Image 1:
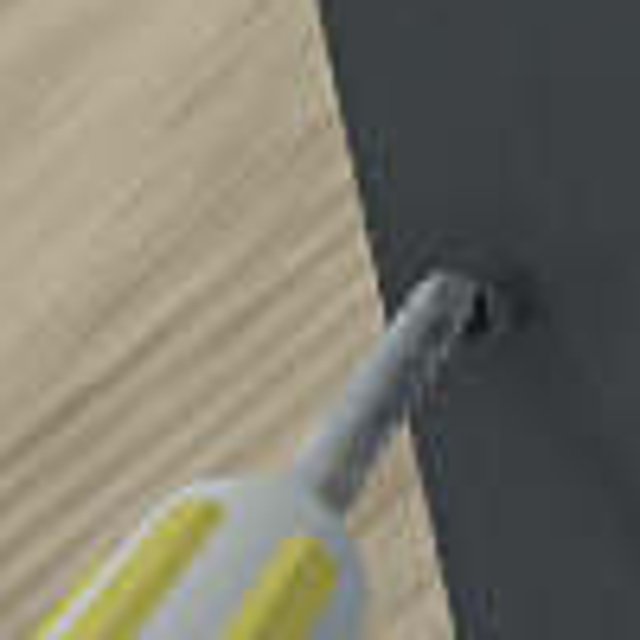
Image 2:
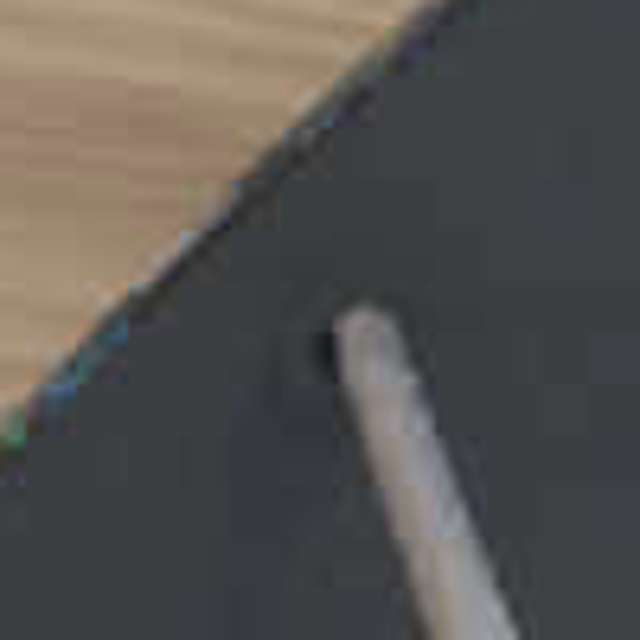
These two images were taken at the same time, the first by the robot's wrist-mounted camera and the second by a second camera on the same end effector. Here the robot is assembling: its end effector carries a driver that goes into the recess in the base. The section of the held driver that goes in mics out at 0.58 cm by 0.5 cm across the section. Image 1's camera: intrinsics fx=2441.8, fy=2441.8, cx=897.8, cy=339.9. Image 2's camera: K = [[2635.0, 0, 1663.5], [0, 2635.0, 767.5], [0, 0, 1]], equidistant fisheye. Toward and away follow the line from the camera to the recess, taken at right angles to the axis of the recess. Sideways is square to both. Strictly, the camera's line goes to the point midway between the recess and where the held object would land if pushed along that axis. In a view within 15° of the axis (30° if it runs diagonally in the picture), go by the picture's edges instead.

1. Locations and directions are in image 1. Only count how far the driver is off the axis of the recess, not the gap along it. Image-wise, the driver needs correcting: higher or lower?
Lower
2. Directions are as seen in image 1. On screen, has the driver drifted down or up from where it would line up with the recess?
Up
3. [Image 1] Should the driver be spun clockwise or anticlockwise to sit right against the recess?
anticlockwise
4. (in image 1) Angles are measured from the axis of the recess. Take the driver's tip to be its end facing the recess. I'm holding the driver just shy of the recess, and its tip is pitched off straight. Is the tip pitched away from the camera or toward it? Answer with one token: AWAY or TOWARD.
AWAY
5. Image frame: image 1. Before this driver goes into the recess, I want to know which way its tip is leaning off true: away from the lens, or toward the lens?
Away from the lens
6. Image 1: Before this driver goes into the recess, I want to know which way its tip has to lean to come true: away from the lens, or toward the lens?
Toward the lens
